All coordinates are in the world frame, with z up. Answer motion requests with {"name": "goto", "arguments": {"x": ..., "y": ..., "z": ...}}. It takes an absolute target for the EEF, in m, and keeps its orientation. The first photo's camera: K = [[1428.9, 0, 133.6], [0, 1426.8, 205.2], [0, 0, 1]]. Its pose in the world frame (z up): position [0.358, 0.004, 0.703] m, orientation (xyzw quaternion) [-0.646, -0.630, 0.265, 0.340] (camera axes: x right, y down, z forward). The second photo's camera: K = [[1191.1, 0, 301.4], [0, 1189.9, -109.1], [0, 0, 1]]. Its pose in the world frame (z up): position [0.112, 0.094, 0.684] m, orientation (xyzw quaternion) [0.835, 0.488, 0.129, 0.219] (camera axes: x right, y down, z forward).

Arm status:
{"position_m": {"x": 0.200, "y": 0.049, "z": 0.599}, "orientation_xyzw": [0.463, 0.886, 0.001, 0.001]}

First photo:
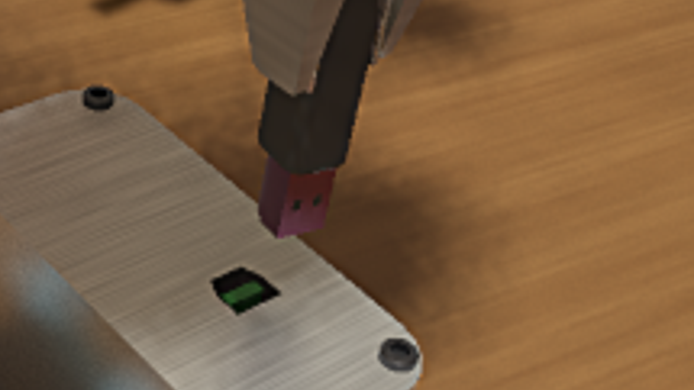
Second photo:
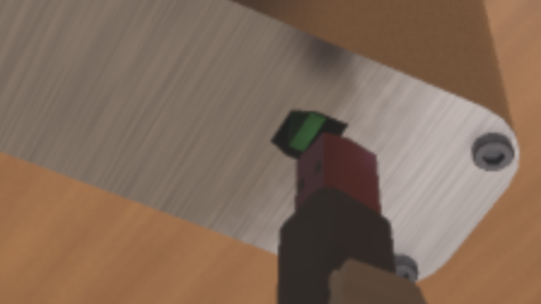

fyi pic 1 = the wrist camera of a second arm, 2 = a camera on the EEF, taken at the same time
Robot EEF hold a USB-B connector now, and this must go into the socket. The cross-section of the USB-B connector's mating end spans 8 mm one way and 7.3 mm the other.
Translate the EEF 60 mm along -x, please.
{"name": "goto", "arguments": {"x": 0.140, "y": 0.049, "z": 0.599}}
